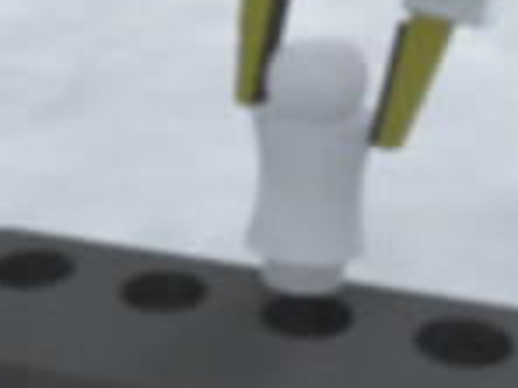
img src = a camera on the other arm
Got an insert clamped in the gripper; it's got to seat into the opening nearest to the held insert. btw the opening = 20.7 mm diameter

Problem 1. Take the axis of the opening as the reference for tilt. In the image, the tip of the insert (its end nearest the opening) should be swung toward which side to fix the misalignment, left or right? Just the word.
right
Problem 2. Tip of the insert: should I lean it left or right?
Right.
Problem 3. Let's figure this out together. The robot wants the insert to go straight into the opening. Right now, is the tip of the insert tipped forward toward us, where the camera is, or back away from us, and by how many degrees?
Forward toward us, 7 degrees.
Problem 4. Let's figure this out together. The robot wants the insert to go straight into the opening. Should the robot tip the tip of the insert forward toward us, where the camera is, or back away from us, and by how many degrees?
Back away from us, 7 degrees.
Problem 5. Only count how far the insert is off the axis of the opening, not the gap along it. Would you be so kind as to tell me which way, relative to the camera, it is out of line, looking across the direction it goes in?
Away from the camera
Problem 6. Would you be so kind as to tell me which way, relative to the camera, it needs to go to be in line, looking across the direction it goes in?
Toward the camera
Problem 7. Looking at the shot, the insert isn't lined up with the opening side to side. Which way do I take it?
Right
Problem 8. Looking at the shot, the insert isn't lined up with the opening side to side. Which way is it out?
Left
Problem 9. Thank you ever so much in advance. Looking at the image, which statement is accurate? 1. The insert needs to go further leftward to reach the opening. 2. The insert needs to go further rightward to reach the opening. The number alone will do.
2
